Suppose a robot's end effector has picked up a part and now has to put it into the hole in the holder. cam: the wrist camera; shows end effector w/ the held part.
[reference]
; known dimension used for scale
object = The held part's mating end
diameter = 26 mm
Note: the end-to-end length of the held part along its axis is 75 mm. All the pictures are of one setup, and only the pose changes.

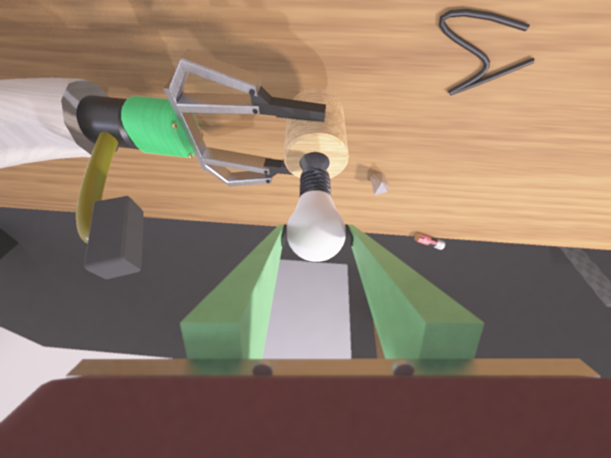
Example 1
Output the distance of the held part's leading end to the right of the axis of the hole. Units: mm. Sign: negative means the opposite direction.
0.0

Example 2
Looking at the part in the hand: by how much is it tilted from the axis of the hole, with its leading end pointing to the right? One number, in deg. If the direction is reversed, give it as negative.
0

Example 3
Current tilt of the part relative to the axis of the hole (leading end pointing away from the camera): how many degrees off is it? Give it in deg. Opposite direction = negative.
0

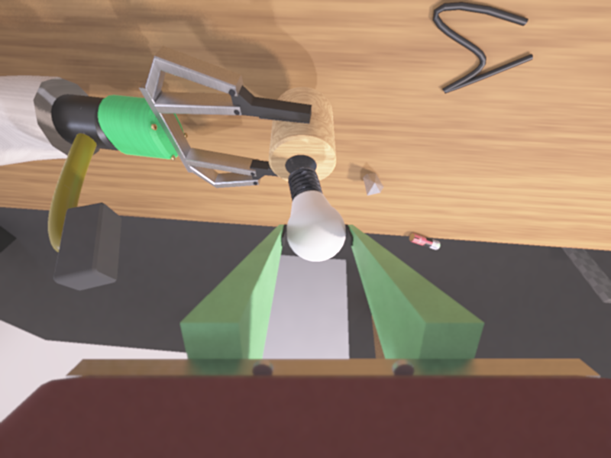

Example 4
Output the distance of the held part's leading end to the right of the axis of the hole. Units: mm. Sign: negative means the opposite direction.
1.3

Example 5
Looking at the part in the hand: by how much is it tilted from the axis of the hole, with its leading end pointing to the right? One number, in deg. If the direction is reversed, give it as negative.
-11

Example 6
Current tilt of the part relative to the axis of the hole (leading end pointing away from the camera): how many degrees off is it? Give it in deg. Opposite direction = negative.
2

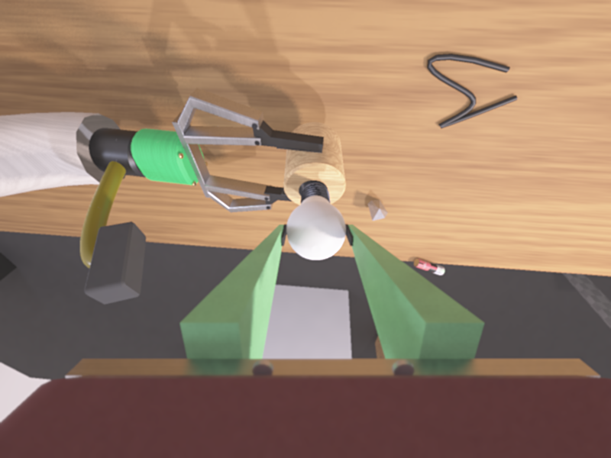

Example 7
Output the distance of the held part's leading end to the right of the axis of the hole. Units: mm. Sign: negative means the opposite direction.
1.8

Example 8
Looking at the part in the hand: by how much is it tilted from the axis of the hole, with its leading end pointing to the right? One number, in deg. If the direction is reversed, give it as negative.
0

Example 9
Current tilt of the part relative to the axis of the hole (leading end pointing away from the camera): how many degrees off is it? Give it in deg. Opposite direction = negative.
17

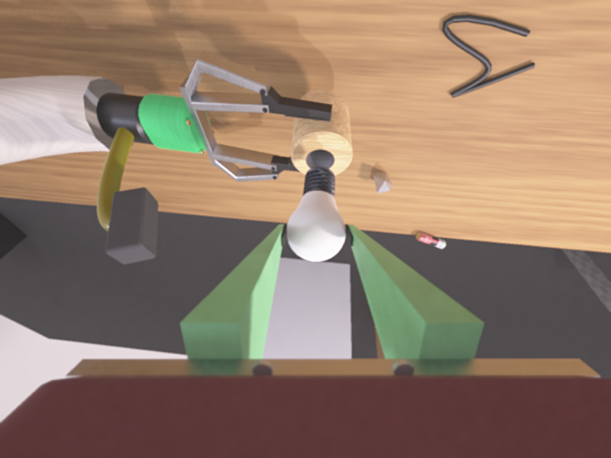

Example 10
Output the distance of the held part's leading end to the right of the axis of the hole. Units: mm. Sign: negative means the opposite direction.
0.0

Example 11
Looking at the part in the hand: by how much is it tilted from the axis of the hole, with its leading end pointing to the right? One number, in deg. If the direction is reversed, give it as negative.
3

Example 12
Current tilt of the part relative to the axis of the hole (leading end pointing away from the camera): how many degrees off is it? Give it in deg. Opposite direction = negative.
0

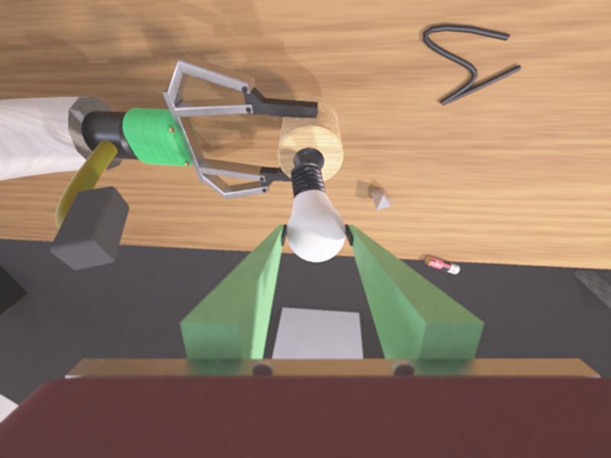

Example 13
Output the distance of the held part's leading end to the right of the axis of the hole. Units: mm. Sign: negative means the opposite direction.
-2.7

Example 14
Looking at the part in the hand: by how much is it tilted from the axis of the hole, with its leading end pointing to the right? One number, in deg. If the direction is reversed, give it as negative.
-9

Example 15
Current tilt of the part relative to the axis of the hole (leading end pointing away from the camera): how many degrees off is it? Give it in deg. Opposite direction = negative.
-20

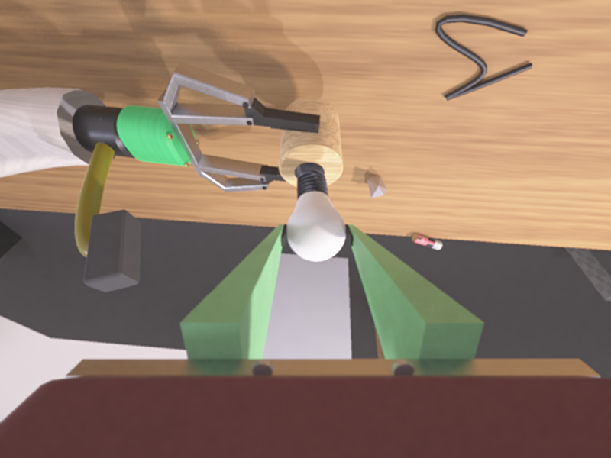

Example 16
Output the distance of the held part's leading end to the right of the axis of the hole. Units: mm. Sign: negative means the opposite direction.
1.6

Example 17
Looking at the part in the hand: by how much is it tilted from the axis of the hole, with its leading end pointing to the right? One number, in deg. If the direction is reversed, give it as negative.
-3

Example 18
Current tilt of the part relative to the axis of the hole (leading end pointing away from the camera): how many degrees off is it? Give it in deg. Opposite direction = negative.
7

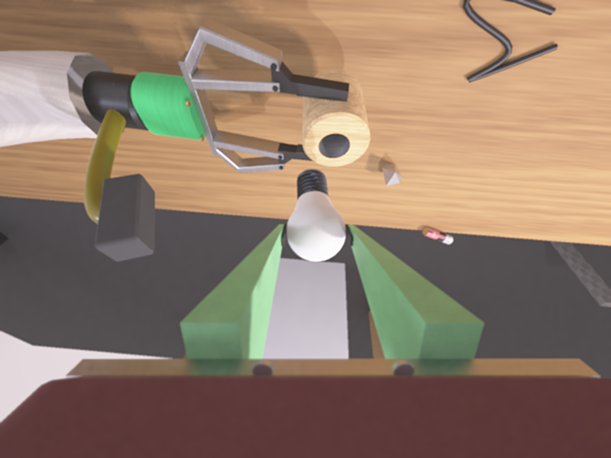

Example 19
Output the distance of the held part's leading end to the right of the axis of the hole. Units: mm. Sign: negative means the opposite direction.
-20.5

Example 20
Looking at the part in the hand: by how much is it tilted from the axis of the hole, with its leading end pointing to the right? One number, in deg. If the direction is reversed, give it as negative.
-3

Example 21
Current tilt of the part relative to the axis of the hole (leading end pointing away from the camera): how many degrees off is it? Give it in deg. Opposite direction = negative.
4

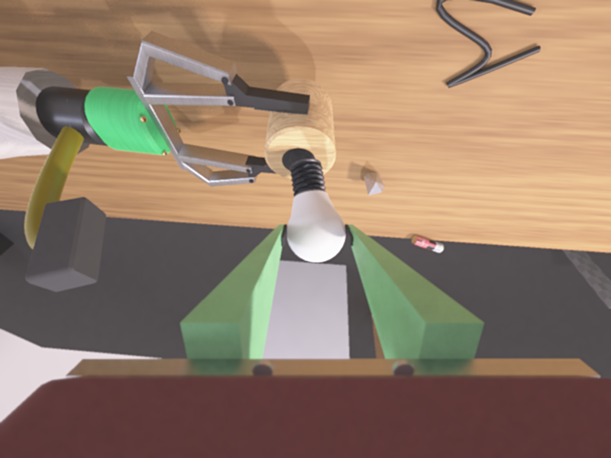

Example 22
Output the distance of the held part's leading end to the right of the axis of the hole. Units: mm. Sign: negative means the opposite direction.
5.5

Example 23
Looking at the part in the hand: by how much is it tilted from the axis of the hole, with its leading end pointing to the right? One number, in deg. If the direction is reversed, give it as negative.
-9

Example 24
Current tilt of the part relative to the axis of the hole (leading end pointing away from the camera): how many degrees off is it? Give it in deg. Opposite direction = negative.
-18
